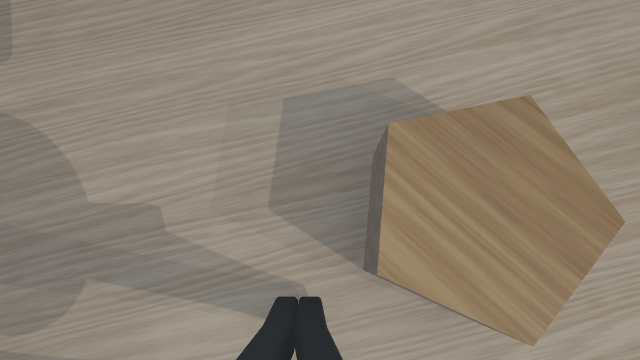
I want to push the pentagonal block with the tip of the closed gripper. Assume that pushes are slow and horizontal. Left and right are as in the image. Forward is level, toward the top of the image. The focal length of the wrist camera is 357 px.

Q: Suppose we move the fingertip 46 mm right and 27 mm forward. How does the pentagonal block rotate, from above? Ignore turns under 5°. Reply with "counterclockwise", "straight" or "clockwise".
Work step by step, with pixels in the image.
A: The push goes from (298, 311) to (408, 242).
In the image, it goes mostly right.
The center of mass is at (466, 214). Projected to the push's height, it's at (452, 218).
The push's line passes through the center of mass.
Pushing right, through the center of mass, slides it with almost no turn.
Answer: straight

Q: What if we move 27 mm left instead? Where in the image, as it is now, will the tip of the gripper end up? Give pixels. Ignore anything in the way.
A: (231, 311)

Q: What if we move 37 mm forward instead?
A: (299, 220)
